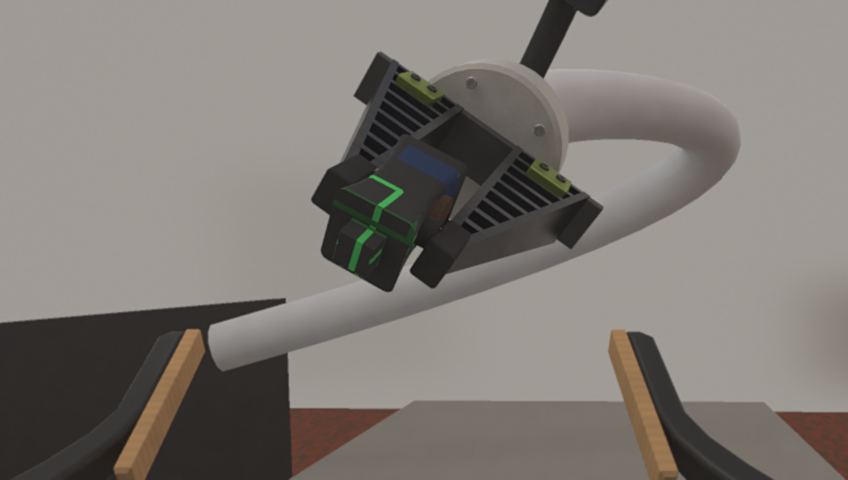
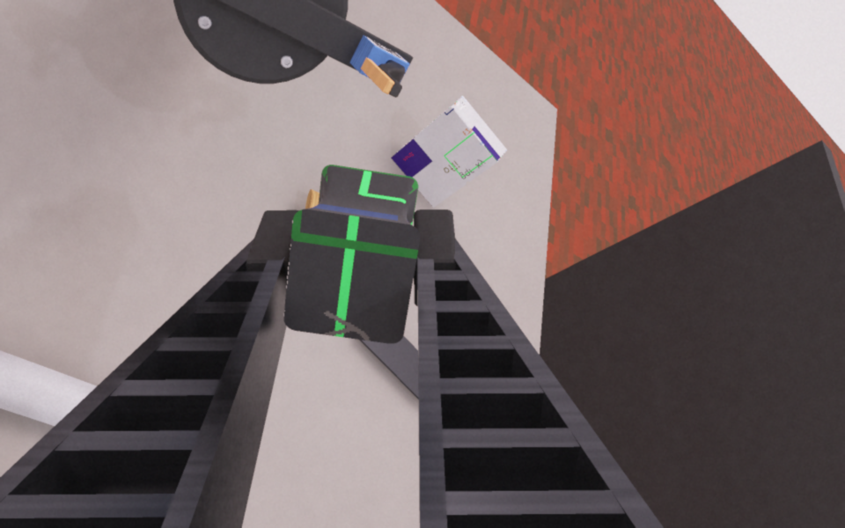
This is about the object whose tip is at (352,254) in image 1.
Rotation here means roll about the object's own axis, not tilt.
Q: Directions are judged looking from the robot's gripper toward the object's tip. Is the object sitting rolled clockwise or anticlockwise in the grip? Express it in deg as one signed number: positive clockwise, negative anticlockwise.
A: 9

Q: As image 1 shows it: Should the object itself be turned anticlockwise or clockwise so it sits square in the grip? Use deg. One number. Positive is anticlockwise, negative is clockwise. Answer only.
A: -9

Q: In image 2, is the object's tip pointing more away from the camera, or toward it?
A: away

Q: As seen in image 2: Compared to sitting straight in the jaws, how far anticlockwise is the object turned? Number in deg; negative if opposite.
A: -9
